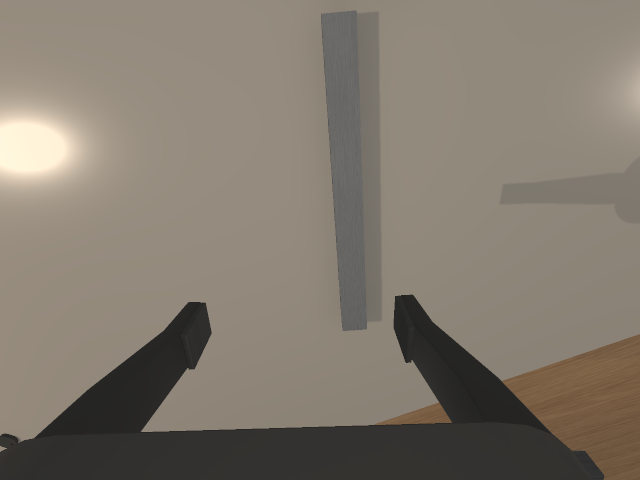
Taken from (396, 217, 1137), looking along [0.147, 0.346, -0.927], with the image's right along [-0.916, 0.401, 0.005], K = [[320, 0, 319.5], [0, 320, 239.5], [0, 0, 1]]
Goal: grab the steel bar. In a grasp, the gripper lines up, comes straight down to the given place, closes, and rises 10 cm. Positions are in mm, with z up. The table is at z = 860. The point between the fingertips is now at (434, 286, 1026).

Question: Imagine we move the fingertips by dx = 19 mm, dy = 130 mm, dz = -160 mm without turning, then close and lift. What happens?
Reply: It swings in the fingers, since they grip too far from its center of mass.
